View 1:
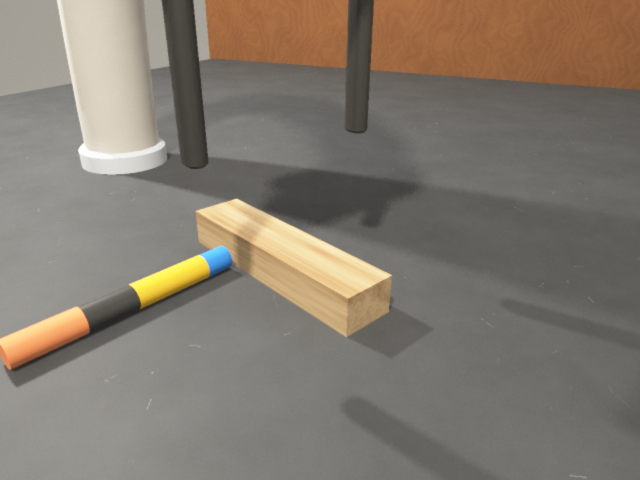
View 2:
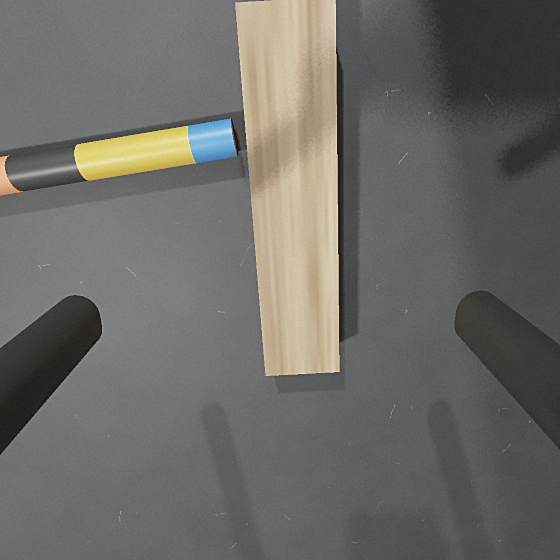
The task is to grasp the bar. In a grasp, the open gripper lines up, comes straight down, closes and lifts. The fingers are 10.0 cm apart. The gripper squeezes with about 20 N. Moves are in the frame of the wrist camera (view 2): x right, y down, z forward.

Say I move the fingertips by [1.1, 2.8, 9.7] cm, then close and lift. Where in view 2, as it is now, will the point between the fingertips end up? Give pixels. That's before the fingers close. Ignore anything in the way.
[299, 353]

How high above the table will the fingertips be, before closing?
1.2 cm

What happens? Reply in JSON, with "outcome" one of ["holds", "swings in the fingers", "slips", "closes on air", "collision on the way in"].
{"outcome": "holds"}

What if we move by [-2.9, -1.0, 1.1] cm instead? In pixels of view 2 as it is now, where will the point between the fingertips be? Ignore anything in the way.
[186, 280]

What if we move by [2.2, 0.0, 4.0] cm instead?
[337, 307]
